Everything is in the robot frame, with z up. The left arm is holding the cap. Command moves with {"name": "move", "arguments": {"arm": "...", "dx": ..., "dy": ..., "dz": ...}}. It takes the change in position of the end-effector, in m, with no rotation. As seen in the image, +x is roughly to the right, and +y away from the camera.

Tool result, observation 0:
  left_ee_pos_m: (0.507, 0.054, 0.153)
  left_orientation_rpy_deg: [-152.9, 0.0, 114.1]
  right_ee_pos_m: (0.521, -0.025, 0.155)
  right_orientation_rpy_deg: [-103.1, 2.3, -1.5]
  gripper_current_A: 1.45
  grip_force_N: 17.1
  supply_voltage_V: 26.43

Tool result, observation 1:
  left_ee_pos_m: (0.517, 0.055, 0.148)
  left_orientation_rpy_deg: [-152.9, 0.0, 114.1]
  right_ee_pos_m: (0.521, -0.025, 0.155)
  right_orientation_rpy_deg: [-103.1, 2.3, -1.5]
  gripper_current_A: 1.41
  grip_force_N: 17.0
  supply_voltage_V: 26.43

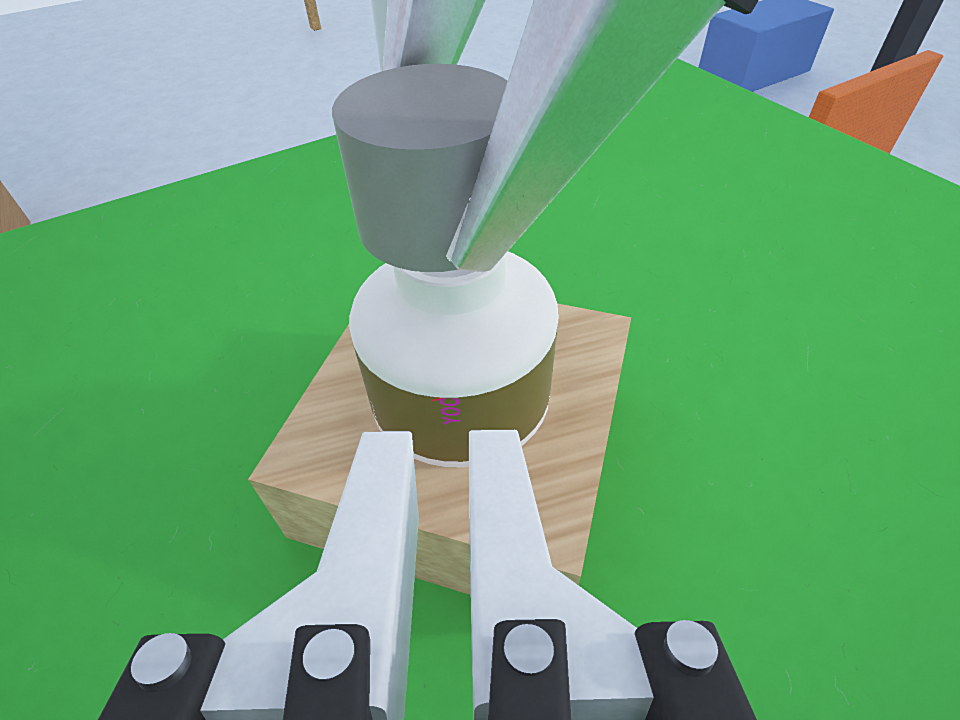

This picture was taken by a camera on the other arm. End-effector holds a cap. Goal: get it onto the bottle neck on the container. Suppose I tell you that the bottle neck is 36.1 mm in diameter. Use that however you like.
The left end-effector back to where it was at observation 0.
{"name": "move", "arguments": {"arm": "left", "dx": -0.010, "dy": -0.001, "dz": 0.005}}
